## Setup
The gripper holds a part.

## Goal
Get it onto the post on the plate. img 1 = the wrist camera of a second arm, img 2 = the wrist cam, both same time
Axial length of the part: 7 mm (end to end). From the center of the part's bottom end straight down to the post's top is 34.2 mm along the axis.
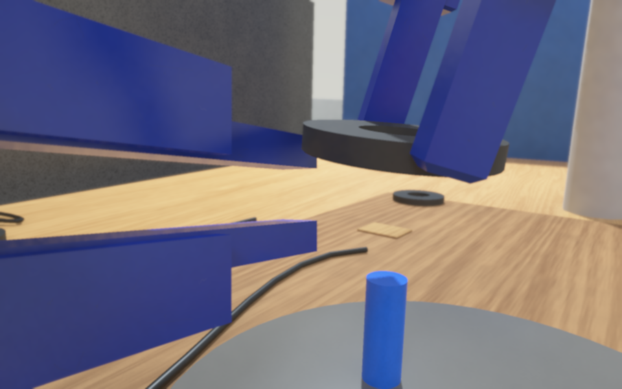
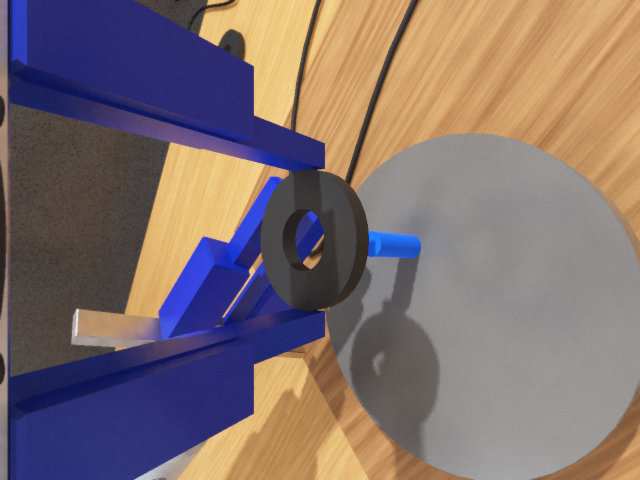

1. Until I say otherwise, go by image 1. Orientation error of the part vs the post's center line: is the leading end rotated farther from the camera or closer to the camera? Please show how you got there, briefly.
If it were straight, the part would be seen about 84° from end-on
It's seen about 82° from end-on
Its rear end leans 84 - 82 = 2° closer to the camera, so its leading end points farther from the camera
Final answer: Farther
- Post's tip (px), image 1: (386, 278)
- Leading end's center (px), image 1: (399, 156)
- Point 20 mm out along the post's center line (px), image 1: (390, 208)
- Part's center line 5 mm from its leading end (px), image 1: (401, 137)
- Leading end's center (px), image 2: (315, 239)
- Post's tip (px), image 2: (371, 243)
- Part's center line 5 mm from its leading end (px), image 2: (305, 239)
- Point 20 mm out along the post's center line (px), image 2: (339, 241)
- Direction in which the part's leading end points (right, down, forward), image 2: [0.71, 0.00, 0.70]
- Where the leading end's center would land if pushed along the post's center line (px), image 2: (373, 243)
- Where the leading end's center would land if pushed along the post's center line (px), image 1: (391, 278)
